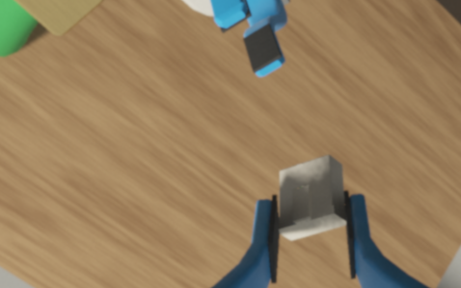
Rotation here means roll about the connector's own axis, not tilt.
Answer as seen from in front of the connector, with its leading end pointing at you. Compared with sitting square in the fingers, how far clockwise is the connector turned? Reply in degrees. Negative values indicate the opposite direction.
30.4
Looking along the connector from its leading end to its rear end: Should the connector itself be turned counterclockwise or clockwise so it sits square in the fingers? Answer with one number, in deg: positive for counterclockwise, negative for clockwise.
30.4
